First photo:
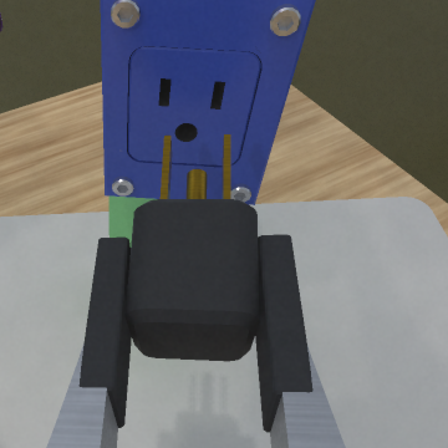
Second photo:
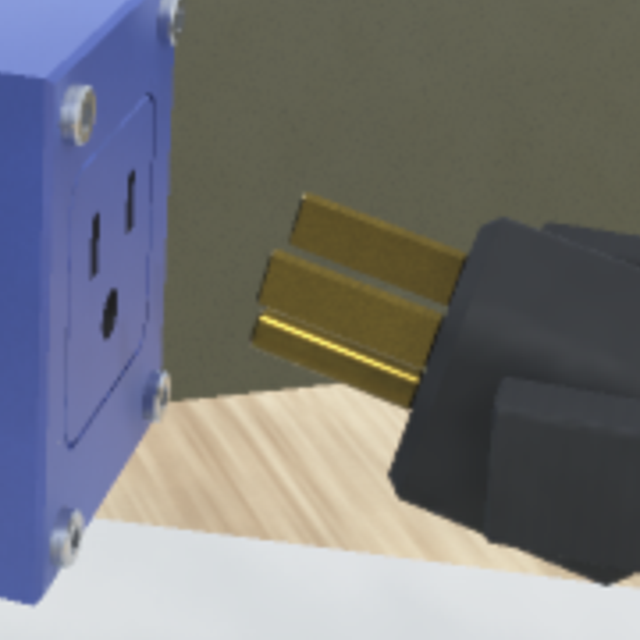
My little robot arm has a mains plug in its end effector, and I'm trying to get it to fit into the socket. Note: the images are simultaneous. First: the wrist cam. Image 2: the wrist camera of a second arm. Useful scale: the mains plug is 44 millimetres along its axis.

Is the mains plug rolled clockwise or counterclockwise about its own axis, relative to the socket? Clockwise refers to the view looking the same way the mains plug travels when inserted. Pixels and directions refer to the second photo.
counterclockwise

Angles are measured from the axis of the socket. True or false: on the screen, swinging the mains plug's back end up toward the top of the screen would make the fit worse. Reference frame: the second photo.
False

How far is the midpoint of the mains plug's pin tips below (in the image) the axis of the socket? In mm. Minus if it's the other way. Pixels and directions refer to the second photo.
-1.1

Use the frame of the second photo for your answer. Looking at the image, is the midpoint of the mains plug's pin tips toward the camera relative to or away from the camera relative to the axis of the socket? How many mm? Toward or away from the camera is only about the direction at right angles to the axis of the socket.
away, 1.6 mm

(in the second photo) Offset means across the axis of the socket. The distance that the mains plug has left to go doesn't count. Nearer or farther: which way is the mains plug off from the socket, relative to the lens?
Farther

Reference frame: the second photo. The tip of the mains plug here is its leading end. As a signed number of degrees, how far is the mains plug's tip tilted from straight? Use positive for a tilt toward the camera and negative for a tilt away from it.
+6°

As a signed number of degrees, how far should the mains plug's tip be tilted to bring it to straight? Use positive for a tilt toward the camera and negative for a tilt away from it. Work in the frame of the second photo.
-6°
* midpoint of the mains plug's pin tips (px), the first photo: (197, 157)
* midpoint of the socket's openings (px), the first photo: (188, 112)
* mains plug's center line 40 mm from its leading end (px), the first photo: (191, 322)
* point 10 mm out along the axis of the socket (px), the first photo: (188, 138)
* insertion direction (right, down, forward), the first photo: [0.08, -0.81, 0.58]
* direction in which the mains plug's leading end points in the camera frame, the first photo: [0.08, -0.92, 0.38]
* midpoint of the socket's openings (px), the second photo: (111, 266)
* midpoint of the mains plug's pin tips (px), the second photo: (268, 283)
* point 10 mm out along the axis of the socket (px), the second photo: (199, 281)
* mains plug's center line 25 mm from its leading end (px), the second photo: (492, 372)
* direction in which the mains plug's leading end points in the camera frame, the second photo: [-0.90, -0.33, 0.28]
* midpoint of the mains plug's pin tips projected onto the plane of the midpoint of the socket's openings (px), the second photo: (117, 256)
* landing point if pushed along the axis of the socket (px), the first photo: (196, 112)
